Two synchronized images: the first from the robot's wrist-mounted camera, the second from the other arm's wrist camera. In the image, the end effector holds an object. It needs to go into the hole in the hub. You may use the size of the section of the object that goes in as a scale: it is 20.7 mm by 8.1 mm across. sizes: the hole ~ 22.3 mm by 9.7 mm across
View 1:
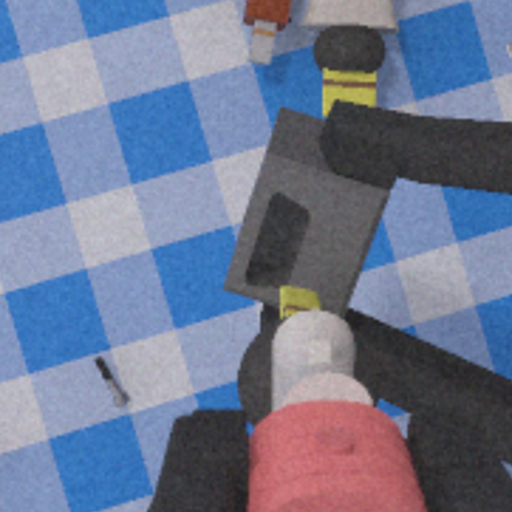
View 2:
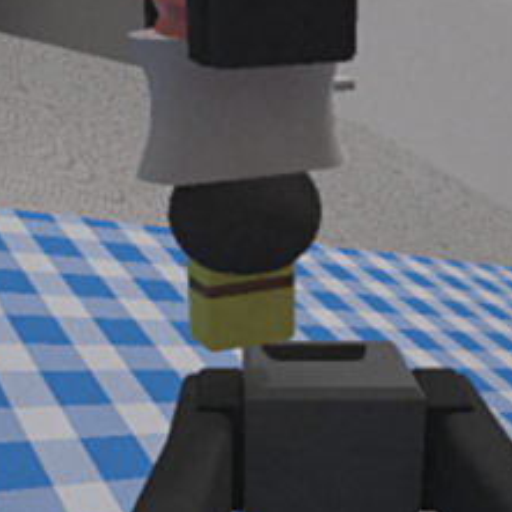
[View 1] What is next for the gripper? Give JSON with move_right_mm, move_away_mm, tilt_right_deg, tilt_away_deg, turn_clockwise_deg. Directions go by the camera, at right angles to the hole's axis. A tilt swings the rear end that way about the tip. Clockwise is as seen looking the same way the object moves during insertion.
{"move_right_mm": -6.6, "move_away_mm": -15.9, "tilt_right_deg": -6, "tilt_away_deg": -2, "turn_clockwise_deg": 18}
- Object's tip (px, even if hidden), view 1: (298, 327)
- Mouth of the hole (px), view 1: (278, 244)
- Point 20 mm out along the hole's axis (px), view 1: (273, 274)
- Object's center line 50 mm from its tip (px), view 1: (320, 453)
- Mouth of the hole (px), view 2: (315, 352)
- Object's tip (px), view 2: (246, 337)
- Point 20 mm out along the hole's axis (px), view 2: (317, 257)
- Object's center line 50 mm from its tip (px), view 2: (243, 74)
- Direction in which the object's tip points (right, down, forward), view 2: [0.02, 0.94, 0.34]
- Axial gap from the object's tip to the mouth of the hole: 6.7 mm
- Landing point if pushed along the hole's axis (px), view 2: (246, 370)
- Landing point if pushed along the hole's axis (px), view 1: (299, 315)
